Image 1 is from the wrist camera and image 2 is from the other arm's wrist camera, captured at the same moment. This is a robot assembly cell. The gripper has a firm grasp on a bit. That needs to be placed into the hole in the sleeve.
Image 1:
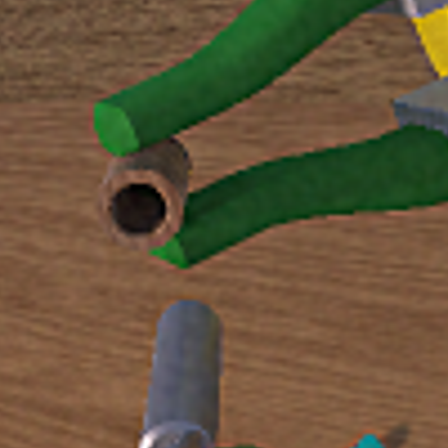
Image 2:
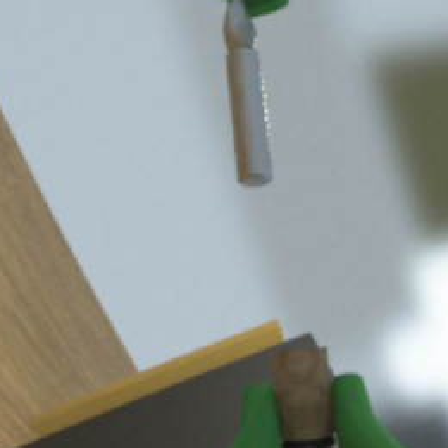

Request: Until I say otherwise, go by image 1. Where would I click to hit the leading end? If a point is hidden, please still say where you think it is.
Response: x=190, y=327

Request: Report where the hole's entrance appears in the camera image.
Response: x=139, y=210

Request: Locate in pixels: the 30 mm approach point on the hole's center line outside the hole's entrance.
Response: x=121, y=281

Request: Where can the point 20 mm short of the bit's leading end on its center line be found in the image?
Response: x=183, y=396

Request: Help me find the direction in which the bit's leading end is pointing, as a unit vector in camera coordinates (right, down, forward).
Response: [0.09, -0.50, 0.86]

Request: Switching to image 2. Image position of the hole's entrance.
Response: x=299, y=349

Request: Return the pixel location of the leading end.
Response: x=255, y=182

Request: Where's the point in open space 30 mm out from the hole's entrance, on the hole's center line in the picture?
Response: x=286, y=225

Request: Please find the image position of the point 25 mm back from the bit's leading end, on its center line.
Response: x=245, y=88

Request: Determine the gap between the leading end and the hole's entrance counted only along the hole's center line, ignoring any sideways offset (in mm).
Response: 38.9

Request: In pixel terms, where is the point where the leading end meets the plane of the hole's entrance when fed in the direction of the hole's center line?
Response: x=273, y=351

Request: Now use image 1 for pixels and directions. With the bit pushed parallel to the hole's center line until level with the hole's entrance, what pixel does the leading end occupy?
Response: x=202, y=227

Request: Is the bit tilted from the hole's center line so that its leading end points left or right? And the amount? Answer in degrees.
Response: 0.7° left

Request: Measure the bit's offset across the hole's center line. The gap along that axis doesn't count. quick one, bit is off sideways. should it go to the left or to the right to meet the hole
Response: to the left

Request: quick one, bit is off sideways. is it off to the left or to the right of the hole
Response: to the right

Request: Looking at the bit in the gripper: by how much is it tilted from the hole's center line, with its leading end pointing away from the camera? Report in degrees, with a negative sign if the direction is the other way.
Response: 0.3

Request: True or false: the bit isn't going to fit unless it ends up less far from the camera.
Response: True

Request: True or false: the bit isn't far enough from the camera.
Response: False
